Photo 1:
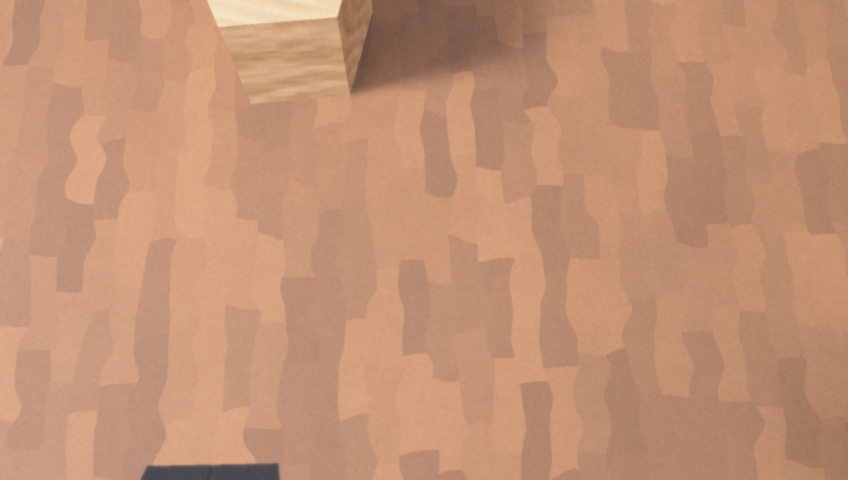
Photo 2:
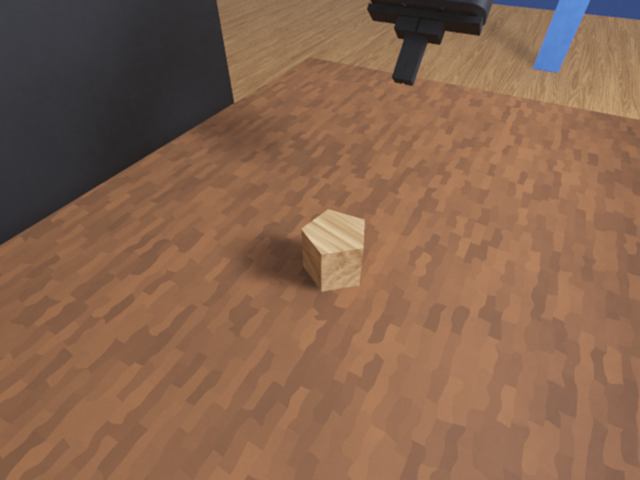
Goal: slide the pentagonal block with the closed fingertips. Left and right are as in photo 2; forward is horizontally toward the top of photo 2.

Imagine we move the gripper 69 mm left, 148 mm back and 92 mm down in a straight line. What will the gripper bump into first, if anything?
The pentagonal block
